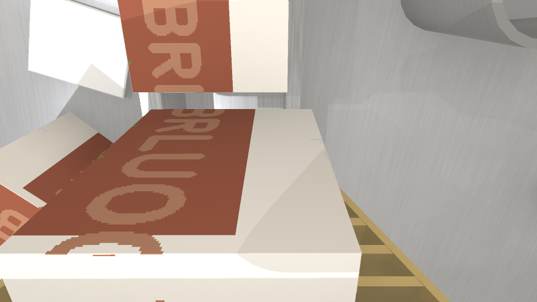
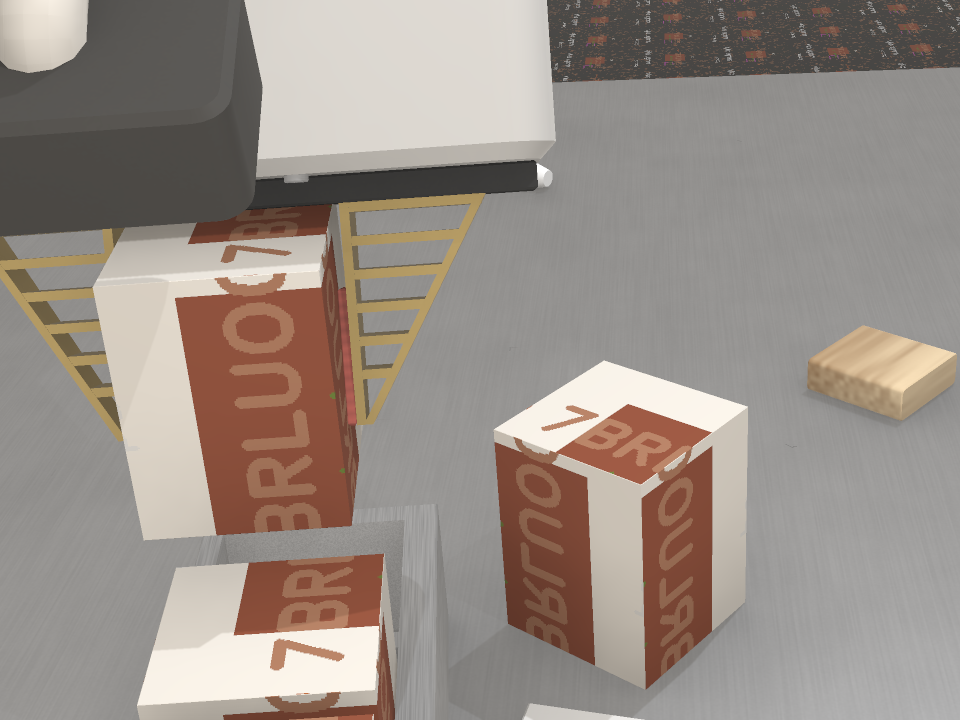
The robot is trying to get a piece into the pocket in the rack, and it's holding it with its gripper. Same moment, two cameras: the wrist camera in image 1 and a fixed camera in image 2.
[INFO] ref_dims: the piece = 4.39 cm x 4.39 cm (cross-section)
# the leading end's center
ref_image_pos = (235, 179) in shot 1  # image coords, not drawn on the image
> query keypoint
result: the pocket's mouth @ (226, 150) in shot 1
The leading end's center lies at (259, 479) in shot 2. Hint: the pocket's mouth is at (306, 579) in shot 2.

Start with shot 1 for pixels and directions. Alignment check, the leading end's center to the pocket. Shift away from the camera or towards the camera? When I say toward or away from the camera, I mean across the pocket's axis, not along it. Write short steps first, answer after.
Shot 1: leading end at (235, 179), pocket at (226, 150)
Shot 2: leading end at (259, 479), pocket at (306, 579)
Let g be the gap along the axis, d the offset away from shot 1's camera, and s the offset to the right in shot 1
s ≈ 5.3 mm
In shot 1 it looks 7.5 mm out along the axis: 0.41 g + 0.91 d - 0.04 s = 7.5
In shot 2 it looks 23.4 mm out along the axis: 0.82 g + 0.51 d + 0.25 s = 23.4
Solving: g = 30.1 mm, d = -5.1 mm
=> away
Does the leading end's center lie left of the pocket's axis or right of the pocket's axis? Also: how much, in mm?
right, 5.3 mm
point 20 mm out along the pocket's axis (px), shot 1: (219, 174)
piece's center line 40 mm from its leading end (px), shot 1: (214, 279)
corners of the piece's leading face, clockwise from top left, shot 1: (151, 109), (311, 108), (305, 238), (171, 238)
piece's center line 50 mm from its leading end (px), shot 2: (227, 273)
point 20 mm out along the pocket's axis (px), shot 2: (295, 506)
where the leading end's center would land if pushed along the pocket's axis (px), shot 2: (277, 589)
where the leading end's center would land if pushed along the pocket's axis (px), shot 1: (243, 142)
